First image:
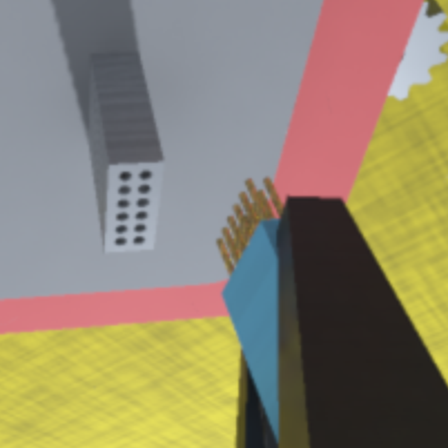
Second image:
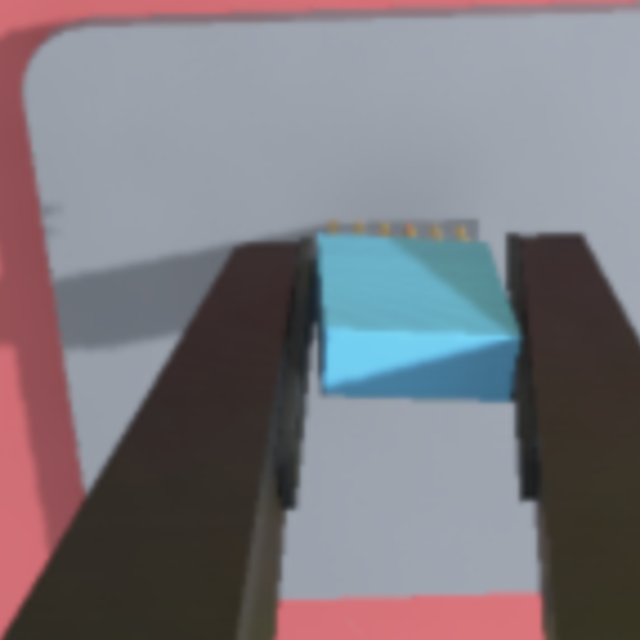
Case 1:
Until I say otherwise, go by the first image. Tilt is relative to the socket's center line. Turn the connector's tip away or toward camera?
away

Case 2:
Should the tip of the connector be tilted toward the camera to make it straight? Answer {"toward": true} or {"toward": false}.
{"toward": false}

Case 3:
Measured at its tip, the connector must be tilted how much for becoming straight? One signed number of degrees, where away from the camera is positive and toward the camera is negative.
+8°

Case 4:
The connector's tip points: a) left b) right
a

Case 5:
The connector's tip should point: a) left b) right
b

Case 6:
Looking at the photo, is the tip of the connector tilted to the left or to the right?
To the left.

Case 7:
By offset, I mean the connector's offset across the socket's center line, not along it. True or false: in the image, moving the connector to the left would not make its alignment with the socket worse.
True

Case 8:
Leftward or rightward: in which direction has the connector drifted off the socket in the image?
Rightward

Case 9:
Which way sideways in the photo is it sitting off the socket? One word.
right

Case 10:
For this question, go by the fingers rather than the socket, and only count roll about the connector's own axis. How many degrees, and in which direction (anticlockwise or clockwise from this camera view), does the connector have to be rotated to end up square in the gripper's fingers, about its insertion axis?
7°, anticlockwise

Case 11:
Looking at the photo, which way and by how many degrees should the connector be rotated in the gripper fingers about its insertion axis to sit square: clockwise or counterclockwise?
counterclockwise, 7°

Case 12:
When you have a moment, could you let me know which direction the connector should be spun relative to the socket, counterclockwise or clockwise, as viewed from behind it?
Counterclockwise

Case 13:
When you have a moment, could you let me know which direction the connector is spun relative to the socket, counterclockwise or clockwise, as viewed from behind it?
Clockwise

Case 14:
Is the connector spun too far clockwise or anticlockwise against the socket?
clockwise

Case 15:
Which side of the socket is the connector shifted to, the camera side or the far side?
The far side, 3.8 mm.

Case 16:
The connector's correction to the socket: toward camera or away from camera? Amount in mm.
Toward camera, 3.8 mm.

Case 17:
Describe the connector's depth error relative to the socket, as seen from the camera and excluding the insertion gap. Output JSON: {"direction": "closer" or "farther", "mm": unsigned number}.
{"direction": "farther", "mm": 3.8}
